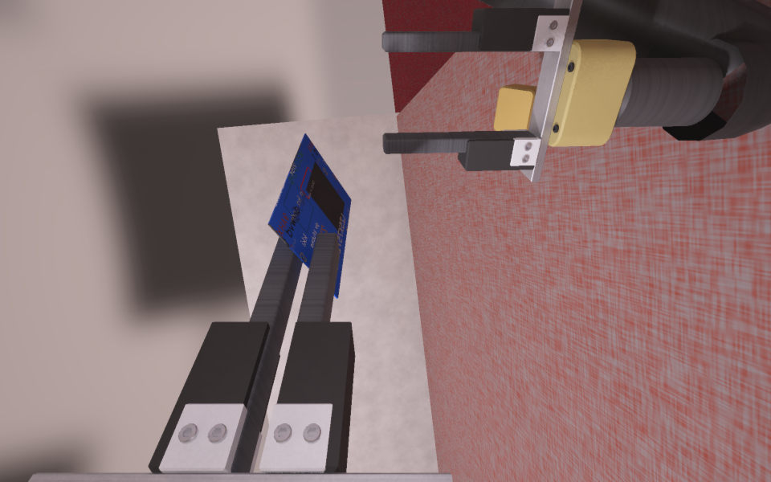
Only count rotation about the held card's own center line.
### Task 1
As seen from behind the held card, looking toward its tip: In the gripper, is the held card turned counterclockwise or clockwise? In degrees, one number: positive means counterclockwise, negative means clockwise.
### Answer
26
